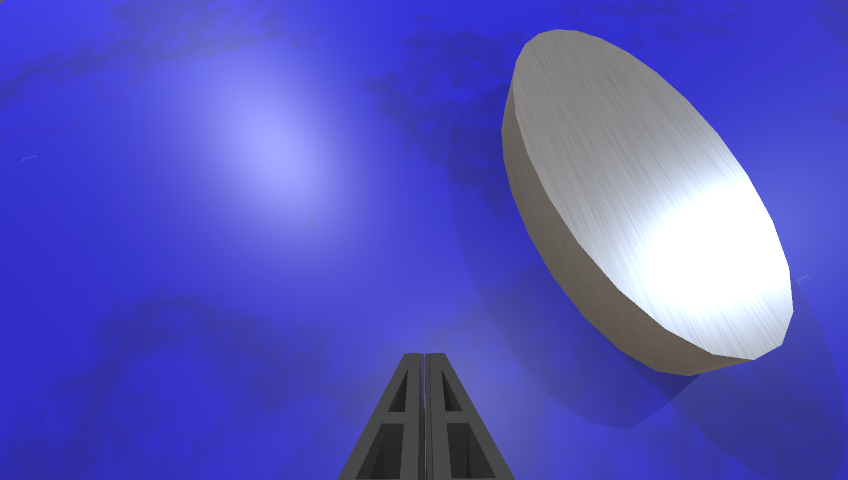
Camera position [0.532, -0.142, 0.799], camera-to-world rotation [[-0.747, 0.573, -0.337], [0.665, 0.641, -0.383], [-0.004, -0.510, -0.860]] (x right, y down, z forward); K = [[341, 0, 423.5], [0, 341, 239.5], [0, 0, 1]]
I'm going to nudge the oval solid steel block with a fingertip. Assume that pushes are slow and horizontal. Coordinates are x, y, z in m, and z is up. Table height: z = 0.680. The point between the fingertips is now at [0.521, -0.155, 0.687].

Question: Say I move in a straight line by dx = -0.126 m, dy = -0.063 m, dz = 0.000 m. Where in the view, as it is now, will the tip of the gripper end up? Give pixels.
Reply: [527, 100]

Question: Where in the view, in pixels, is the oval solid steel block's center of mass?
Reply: [608, 166]

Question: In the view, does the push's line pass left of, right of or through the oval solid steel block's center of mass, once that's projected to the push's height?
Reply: Left of it

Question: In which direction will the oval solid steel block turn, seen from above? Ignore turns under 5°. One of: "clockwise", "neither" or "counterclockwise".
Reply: clockwise

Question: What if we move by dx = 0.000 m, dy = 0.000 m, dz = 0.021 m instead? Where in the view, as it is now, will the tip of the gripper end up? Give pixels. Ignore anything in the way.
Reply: [424, 363]

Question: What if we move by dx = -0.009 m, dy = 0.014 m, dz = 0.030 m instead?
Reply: [497, 374]
